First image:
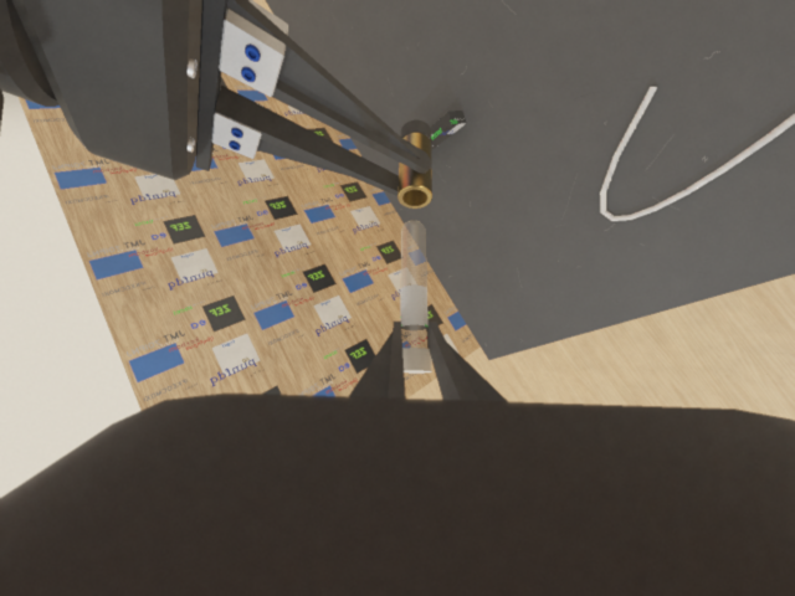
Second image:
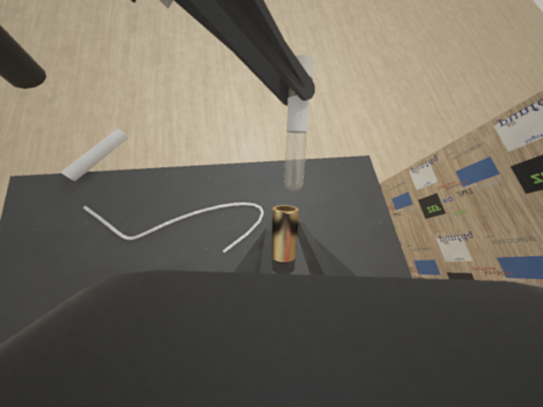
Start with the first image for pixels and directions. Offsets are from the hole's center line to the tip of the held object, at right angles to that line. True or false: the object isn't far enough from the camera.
False
